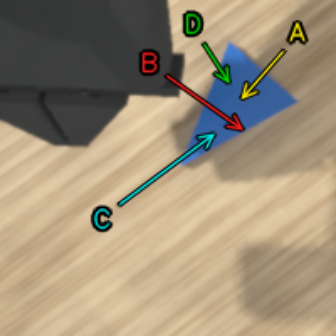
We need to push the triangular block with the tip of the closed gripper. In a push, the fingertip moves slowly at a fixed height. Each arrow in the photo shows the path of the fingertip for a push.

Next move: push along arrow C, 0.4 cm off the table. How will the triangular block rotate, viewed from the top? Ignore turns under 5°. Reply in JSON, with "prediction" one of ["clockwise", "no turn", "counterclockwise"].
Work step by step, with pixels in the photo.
The push goes from (119, 204) to (213, 134).
In the photo, it goes mostly right.
The center of mass is at (236, 103).
The push's line passes below the center of mass.
Pushing right, below the center of mass, turns it counterclockwise.
Answer: {"prediction": "counterclockwise"}
